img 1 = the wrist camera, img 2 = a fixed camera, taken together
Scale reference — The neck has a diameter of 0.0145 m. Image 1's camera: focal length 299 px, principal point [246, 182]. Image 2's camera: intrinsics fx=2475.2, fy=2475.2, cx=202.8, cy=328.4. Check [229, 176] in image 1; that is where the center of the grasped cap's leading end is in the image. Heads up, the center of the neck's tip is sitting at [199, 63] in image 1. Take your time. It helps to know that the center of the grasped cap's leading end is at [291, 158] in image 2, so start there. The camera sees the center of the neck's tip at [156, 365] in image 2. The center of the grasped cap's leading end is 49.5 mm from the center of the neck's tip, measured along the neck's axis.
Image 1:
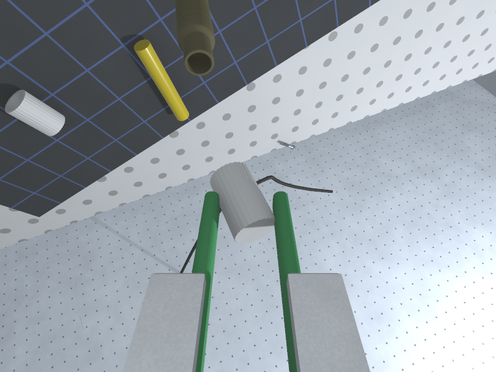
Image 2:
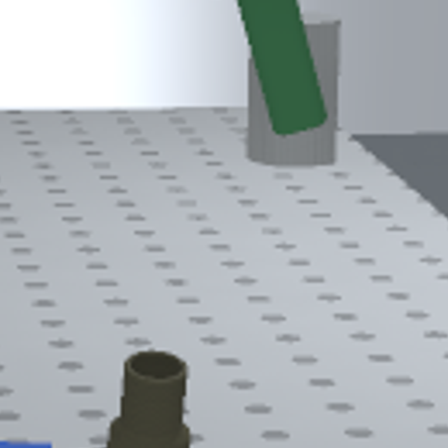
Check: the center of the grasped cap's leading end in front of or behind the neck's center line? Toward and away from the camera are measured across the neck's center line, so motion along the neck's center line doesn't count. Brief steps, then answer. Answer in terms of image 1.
Image 1: leading end at [229, 176], neck at [199, 63]
Image 2: leading end at [291, 158], neck at [156, 365]
Let g be the gap along the axis, d the offset away from image 1's camera, and s the offset to the right in image 1
s ≈ 6.6 mm
In image 1 it looks 50.7 mm out along the axis: 0.59 g + 0.81 d - 0.03 s = 50.7
In image 2 it looks 48.5 mm out along the axis: 0.87 g + 0.08 d + 0.48 s = 48.5
Solving: g = 49.7 mm, d = 26.7 mm
Answer: behind

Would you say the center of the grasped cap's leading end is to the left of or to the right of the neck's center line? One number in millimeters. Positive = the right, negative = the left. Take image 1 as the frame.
6.6

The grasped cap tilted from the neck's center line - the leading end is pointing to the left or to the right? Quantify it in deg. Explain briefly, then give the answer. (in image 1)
Leading end at [229, 176]
30 mm back along its center line: [254, 228]
If it were straight, that would be at [238, 234]
The difference has a component of 16.7 px to the right
At about 2.35 px/mm, that's 16.7 / 2.35 = 7.1 mm
Its rear end leans asin(7.1 / 30) = 14° that way, so its leading end points to the left
Answer: left, 14°

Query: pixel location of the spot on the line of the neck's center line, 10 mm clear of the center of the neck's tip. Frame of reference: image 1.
[201, 77]

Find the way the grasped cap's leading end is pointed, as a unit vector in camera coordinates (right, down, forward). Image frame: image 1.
[-0.39, -0.76, 0.52]

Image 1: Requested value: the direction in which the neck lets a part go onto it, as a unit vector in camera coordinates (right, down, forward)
[-0.16, -0.84, 0.52]

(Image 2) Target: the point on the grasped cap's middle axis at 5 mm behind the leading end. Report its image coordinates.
[291, 136]

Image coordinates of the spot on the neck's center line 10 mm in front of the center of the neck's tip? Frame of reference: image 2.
[159, 327]

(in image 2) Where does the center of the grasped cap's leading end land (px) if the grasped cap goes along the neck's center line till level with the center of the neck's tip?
[268, 352]

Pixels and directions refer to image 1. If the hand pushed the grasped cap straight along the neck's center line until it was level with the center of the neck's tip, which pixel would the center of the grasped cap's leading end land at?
[217, 103]
